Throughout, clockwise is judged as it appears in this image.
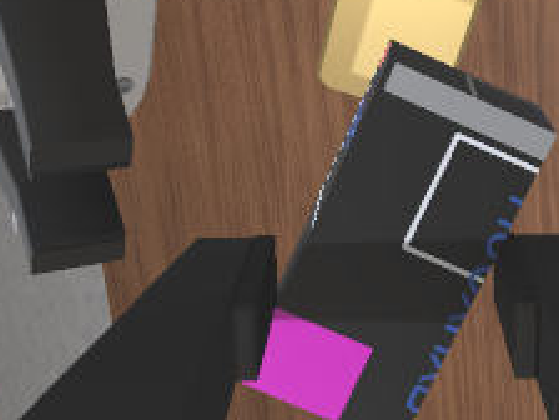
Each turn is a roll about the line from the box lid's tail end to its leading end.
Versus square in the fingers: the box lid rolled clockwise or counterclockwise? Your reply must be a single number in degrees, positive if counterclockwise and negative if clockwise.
-25

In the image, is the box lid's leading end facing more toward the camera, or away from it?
Away

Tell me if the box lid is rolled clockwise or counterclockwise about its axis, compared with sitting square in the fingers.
Clockwise
